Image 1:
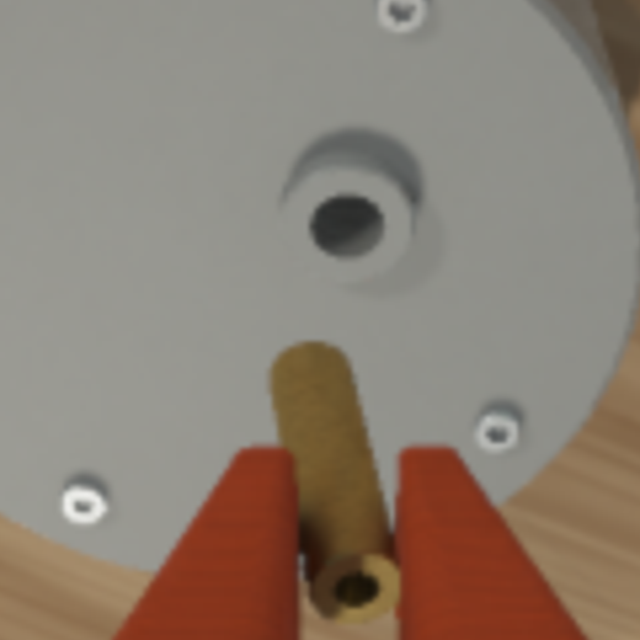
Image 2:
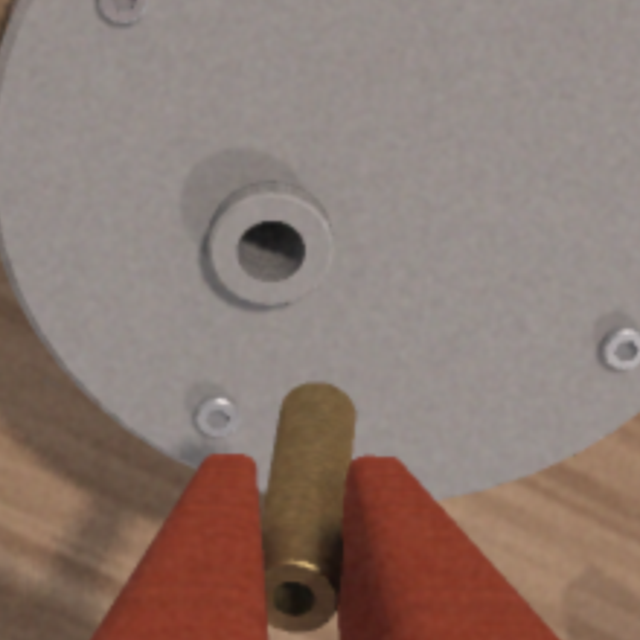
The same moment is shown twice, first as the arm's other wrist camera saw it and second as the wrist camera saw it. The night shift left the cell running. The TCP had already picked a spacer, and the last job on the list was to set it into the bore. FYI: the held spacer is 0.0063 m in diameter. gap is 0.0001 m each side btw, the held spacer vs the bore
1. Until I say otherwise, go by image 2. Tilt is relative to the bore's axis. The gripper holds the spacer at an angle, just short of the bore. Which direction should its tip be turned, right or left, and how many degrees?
Left, 8 degrees
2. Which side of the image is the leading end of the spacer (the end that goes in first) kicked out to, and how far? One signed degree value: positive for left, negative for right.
-8°
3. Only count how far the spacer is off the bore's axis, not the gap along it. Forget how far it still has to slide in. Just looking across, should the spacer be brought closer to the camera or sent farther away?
closer
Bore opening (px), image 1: x=347, y=226
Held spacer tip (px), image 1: x=310, y=376
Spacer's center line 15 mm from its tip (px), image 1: x=337, y=500
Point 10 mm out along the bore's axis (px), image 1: x=348, y=288
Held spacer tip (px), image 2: x=317, y=414
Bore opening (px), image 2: x=271, y=251
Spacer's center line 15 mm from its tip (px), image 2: x=303, y=521
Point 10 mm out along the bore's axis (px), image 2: x=275, y=301
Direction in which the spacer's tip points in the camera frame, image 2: [0.13, -0.46, 0.88]
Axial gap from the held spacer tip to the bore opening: 25.6 mm
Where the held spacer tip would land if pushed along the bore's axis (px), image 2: x=301, y=272
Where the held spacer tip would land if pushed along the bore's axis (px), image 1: x=313, y=205
